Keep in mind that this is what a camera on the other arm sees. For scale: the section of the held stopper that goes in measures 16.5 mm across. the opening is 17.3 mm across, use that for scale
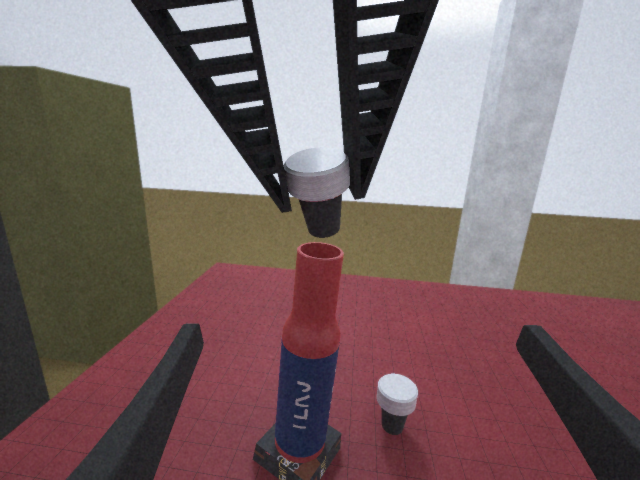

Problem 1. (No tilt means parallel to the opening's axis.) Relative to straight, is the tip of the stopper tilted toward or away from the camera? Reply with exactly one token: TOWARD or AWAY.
AWAY
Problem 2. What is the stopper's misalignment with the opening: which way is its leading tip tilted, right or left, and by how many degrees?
Right, 11 degrees
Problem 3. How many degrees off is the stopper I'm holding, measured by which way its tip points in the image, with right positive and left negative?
11°
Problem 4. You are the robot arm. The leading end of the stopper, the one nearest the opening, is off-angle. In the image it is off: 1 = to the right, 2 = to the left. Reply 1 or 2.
1
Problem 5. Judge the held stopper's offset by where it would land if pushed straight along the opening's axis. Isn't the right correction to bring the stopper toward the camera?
No
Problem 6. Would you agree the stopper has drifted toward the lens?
Yes
